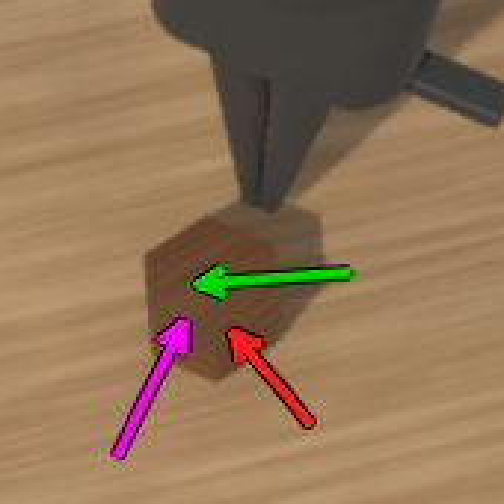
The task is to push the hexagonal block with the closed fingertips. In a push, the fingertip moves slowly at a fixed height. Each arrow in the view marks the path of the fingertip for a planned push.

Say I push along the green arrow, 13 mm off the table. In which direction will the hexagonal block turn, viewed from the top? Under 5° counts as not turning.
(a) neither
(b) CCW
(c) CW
b
